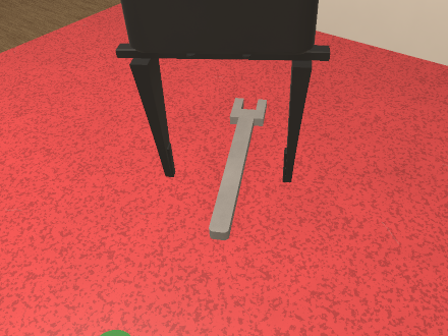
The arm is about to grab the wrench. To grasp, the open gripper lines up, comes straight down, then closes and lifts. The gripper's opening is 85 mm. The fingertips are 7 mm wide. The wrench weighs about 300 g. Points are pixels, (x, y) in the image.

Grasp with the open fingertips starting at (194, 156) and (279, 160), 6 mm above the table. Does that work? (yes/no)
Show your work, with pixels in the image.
Way in: clear.
The fingers overlap it by 4 mm from their tips.
Width at the pads: 16 mm
Once gripped, the pads press on it head-on.
Weight: about 300 g
Center of mass: (238, 151), 12 mm horizontally from the middle of where it's gripped
The pads can hold that.
Answer: yes
